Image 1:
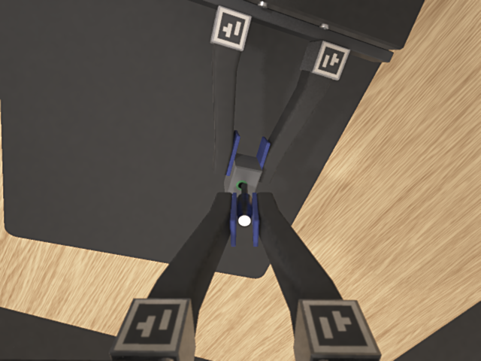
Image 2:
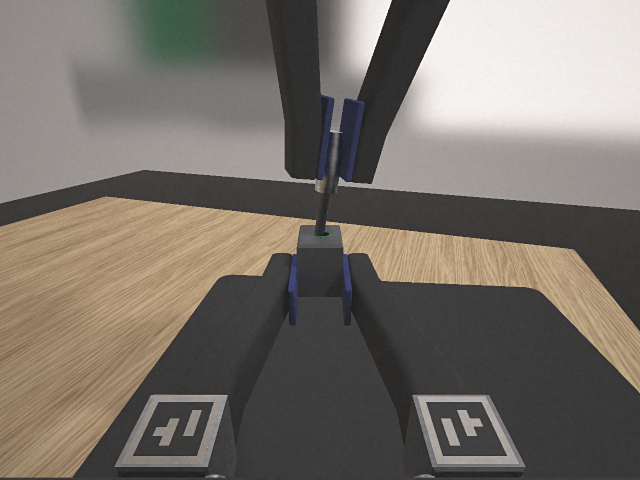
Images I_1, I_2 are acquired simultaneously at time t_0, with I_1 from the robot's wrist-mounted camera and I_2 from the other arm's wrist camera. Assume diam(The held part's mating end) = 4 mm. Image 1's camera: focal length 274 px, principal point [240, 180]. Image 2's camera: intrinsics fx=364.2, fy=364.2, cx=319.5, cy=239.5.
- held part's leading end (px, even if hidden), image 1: [244, 185]
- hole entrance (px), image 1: [241, 185]
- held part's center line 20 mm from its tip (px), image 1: [244, 201]
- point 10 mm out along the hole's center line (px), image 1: [243, 193]
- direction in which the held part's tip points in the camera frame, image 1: [0.01, -0.43, 0.90]
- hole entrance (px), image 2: [323, 234]
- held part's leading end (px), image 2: [319, 233]
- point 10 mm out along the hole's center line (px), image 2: [323, 210]
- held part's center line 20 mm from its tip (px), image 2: [326, 185]
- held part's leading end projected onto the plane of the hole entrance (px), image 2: [319, 234]
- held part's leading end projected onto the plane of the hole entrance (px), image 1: [244, 185]

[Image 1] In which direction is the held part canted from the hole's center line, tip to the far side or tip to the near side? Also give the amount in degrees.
5° to the far side

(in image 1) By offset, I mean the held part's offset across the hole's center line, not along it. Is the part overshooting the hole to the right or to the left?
right

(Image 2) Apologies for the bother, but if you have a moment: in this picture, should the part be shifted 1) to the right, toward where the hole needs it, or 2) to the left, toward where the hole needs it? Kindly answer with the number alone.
1

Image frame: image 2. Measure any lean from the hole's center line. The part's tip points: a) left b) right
a

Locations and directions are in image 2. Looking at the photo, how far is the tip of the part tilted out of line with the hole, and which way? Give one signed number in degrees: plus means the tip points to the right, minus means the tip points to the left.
-8°
